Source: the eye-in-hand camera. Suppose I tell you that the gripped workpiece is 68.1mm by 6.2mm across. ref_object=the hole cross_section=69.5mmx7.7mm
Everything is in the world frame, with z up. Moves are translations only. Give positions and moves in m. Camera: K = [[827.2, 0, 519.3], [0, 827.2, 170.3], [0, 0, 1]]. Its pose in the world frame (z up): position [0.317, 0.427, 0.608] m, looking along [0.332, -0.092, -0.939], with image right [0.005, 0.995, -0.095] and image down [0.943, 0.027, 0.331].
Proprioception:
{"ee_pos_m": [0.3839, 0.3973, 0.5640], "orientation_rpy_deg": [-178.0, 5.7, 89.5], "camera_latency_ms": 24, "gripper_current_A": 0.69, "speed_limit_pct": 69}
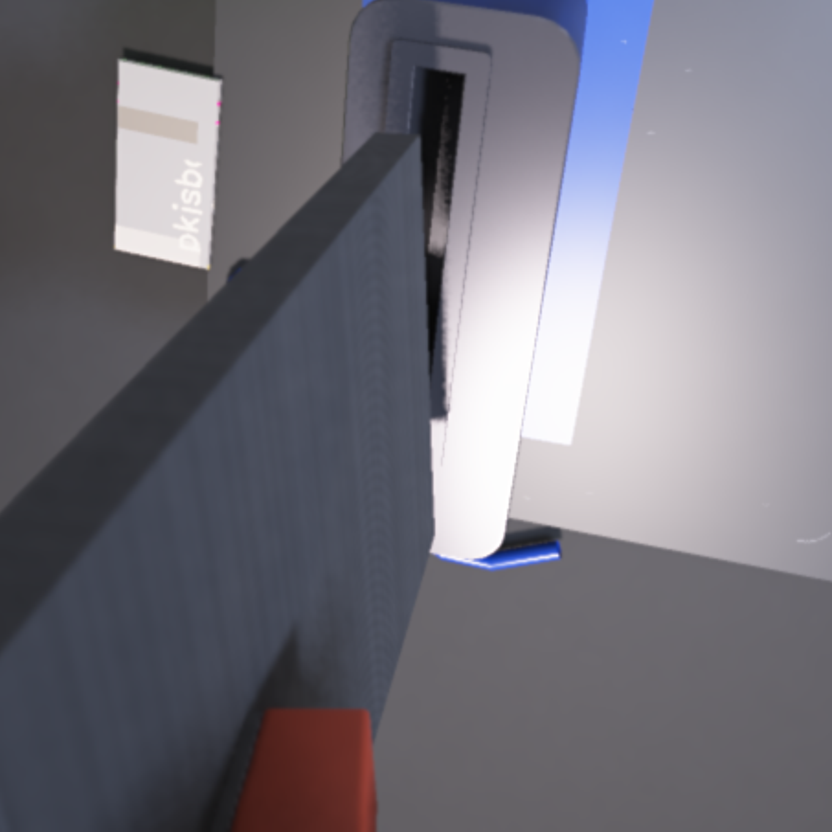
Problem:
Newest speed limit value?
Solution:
69%

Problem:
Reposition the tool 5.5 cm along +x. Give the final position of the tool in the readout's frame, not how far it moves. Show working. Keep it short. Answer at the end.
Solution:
Now at [0.3839, 0.3973, 0.5640]
Move by [0.0550, 0.0000, 0.0000]
x: 0.3839 + 0.0550 = 0.4389
y: 0.3973 + 0.0000 = 0.3973
z: 0.5640 + 0.0000 = 0.5640
=> [0.4389, 0.3973, 0.5640]
